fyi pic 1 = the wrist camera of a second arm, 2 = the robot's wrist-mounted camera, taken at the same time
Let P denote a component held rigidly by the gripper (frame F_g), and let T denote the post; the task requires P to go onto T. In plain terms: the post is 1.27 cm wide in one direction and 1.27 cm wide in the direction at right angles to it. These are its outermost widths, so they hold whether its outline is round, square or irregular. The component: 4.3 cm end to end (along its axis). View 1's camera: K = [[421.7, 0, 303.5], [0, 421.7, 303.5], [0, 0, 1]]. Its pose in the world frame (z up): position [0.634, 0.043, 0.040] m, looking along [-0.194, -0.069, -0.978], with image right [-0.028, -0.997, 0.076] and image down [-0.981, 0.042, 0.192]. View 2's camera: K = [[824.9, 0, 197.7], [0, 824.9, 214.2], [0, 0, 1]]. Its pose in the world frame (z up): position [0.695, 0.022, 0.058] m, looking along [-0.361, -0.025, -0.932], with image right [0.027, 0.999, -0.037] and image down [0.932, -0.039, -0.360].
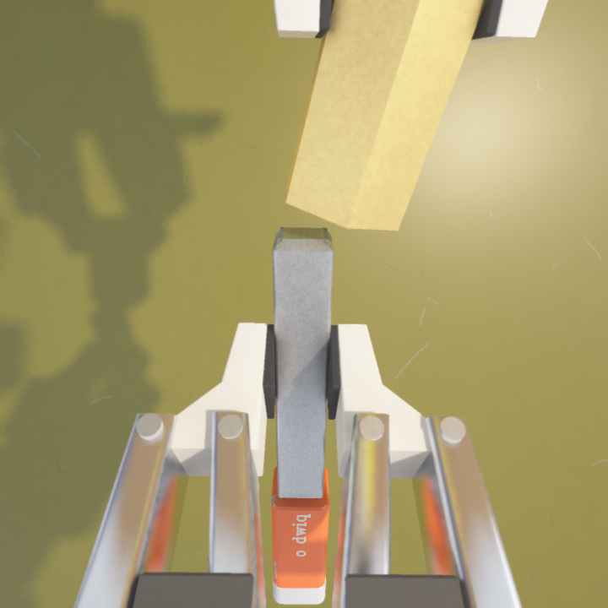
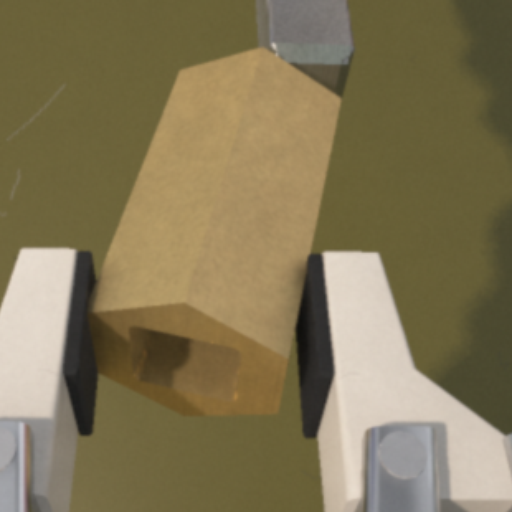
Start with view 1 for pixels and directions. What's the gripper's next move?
Swing the component's rear end 14 degrees left and 3 degrees farther from the camera, pivoting on its leading end. Roll it 2 degrees clockwise, as seen from its rear end. Shift the component 7.5 mm left and 2.6 mm closer to the camera. Then slide it straight on.
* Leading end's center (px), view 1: (339, 208)
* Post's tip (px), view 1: (303, 233)
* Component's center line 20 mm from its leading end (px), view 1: (369, 110)
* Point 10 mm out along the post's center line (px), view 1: (304, 185)
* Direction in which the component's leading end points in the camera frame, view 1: [-0.25, 0.85, 0.46]
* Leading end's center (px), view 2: (256, 116)
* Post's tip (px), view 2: (307, 84)
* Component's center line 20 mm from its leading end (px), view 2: (227, 217)
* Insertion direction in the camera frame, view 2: [0.00, -0.81, 0.58]
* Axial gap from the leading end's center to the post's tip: 4.8 mm
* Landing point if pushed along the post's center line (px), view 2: (255, 93)
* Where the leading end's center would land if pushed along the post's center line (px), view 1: (338, 230)
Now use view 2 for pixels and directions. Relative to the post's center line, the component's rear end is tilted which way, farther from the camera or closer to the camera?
Closer
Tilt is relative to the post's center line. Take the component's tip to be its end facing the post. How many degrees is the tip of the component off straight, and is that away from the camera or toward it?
6°, away from the camera
